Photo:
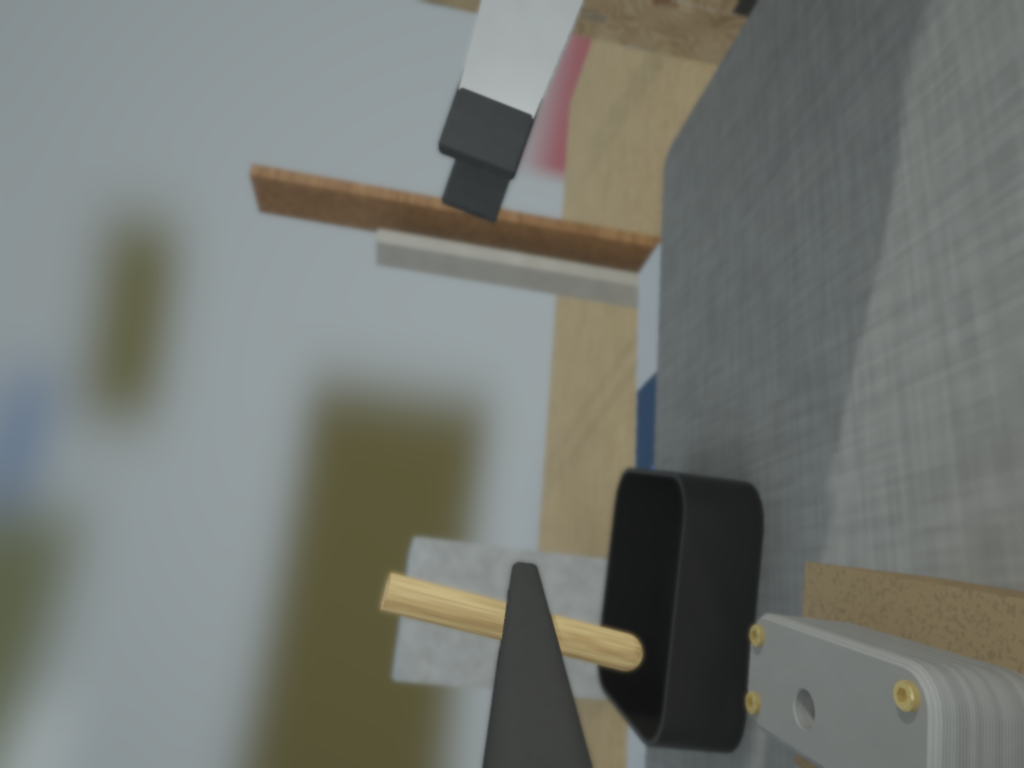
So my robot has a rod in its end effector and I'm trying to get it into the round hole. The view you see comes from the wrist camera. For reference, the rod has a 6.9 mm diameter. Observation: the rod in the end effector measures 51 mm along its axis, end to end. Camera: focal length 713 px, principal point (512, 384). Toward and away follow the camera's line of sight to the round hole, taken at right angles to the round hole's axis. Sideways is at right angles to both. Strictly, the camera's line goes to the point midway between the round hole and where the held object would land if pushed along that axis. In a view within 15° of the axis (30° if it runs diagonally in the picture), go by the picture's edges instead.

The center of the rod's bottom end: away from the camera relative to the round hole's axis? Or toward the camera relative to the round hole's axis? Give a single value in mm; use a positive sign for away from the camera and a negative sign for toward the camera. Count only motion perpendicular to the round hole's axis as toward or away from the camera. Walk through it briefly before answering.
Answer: Tip at (640, 655), round hole at (803, 709)
Gap along the axis ≈ 37.7 mm
Pushed straight in, it lands at (820, 673)
Its miss has a component of 18.9 px toward the camera
Scale that way ≈ 2.78 px/mm
Offset = 18.9 / 2.78 = 6.8 mm
Final answer: -6.8
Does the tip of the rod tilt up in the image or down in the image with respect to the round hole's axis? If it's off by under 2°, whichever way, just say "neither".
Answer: down
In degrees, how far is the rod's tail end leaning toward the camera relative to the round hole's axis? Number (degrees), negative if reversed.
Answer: 6
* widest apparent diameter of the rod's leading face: 17 px
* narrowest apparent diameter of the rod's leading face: 7 px
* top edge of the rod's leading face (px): (641, 647)
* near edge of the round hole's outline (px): (814, 710)
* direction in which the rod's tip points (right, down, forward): [0.94, 0.30, 0.18]
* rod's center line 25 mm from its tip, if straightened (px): (514, 643)
